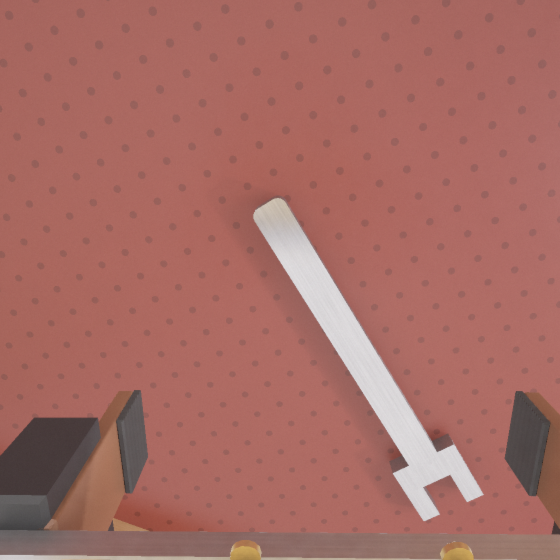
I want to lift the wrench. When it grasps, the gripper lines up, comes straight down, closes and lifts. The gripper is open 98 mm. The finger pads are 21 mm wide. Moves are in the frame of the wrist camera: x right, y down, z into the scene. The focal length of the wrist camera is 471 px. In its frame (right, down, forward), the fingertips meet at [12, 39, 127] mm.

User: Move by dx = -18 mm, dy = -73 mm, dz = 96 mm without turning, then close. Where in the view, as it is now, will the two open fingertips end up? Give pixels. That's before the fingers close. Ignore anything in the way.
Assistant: [165, 209] and [371, 208]

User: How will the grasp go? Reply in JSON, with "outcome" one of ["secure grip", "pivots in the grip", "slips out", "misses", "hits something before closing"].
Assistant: {"outcome": "pivots in the grip"}
